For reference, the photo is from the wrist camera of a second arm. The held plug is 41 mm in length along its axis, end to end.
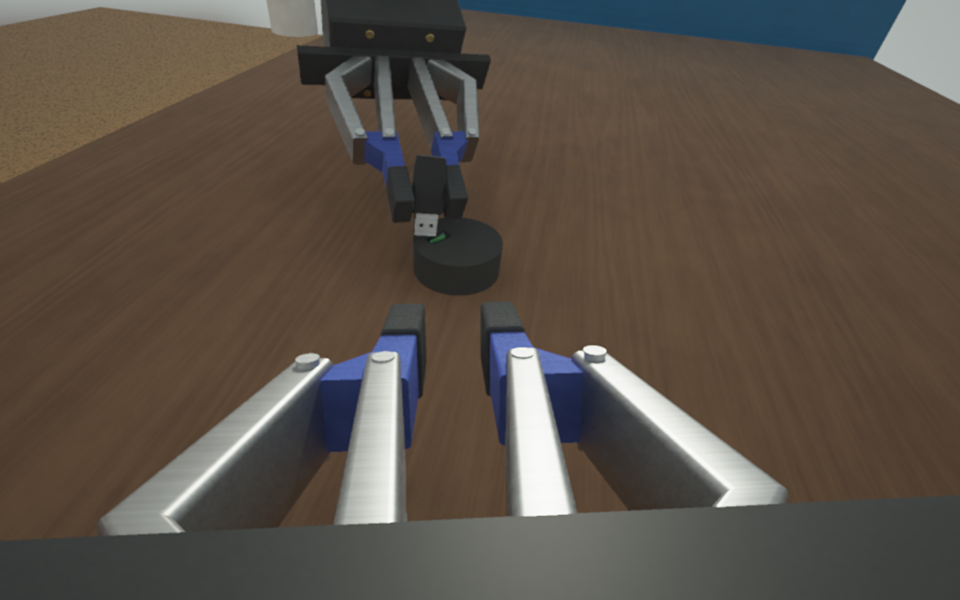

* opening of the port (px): x=438, y=237
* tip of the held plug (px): x=424, y=235
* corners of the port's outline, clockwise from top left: x=426, y=239, x=444, y=231, x=450, y=235, x=433, y=243
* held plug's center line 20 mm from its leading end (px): x=427, y=197
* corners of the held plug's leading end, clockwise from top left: x=412, y=233, x=434, y=234, x=436, y=236, x=414, y=235
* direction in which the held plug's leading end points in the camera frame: [-0.13, 0.93, 0.33]
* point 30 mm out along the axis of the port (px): x=439, y=187
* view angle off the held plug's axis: 77 deg
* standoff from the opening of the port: 3.2 mm
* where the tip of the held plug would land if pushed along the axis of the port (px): x=424, y=240
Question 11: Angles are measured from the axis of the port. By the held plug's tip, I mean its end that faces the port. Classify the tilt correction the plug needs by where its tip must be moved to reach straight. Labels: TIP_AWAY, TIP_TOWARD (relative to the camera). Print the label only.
TIP_AWAY
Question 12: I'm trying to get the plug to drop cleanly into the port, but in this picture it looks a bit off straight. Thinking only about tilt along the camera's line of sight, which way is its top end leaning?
Away from the camera
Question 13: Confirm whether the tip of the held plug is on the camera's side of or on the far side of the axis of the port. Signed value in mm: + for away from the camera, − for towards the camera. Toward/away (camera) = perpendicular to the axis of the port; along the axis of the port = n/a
-2.9
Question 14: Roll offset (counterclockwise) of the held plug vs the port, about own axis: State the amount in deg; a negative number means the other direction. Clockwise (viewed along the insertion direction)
-28
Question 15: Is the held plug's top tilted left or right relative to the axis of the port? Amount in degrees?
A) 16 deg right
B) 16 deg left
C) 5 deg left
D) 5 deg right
D
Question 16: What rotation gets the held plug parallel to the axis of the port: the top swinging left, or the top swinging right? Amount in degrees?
5 deg left
